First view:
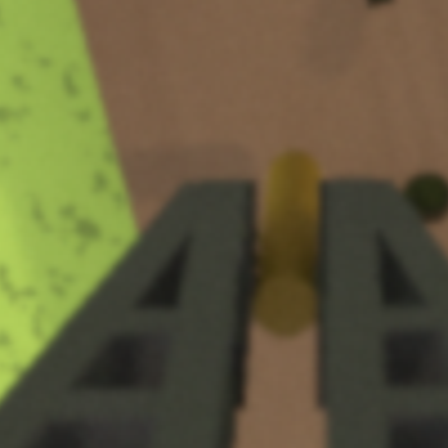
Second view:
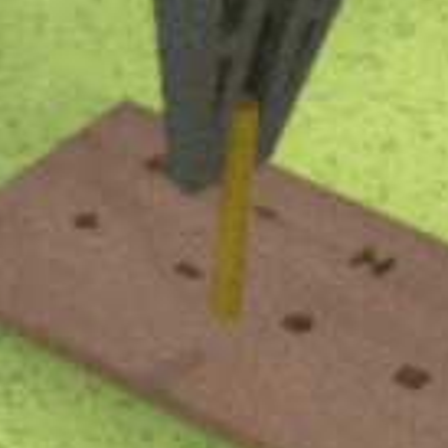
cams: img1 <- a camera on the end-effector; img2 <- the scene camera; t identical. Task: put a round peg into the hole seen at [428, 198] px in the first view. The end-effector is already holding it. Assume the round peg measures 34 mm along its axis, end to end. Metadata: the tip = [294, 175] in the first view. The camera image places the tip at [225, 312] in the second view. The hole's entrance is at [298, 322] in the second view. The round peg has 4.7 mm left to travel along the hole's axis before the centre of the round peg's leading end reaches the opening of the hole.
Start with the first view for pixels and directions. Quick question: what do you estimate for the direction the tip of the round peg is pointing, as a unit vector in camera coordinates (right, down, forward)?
[0.03, -0.29, 0.96]
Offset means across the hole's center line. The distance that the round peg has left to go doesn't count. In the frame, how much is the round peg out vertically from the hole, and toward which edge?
2.9 mm, toward the top edge
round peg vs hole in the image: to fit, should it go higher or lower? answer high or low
low
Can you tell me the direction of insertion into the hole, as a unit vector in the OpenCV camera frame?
[0.04, -0.28, 0.96]
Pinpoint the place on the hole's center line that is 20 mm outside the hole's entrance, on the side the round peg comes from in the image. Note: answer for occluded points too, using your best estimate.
[435, 266]
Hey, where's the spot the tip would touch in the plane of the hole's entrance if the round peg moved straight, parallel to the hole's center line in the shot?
[296, 162]
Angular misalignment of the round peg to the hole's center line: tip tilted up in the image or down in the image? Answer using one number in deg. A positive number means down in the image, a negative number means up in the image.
-0.7
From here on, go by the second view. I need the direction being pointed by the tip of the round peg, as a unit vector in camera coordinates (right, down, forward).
[0.00, 0.87, 0.50]
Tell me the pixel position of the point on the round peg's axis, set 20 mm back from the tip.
[235, 190]
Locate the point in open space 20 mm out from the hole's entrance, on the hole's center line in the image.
[306, 202]
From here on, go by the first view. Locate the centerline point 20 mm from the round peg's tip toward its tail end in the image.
[289, 247]
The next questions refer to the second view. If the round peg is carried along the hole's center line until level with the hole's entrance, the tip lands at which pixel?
[224, 340]
